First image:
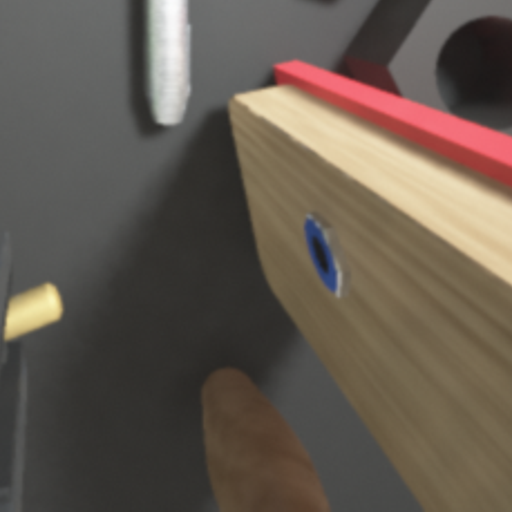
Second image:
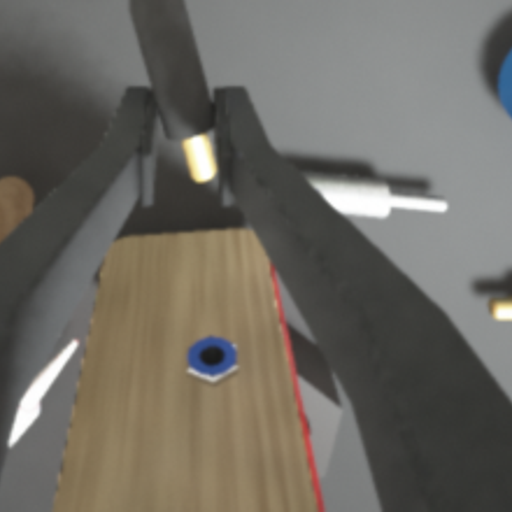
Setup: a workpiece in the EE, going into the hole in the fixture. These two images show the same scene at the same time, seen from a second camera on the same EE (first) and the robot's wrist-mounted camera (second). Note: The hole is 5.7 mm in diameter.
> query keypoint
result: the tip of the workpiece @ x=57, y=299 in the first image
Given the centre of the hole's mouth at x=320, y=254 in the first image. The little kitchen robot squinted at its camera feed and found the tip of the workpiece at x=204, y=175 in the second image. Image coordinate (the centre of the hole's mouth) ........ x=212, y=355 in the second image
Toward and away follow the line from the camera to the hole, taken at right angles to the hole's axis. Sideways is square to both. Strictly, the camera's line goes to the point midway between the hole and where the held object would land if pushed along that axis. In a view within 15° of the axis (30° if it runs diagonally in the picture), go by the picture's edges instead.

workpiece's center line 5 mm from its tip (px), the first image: x=28, y=310
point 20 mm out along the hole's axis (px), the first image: x=197, y=280
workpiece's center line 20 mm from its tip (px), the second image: x=179, y=87
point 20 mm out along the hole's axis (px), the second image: x=205, y=273
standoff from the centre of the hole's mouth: 42.5 mm
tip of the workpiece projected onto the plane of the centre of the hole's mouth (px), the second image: x=218, y=354
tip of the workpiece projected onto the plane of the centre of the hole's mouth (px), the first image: x=318, y=244
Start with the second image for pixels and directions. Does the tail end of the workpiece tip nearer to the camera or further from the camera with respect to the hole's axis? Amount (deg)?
0°
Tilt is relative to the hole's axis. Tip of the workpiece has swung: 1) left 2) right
2
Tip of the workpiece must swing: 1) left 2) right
1
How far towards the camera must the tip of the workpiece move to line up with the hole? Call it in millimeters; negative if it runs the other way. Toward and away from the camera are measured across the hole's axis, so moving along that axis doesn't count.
0.2
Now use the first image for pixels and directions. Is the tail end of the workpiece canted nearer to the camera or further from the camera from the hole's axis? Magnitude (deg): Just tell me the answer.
further, 5°
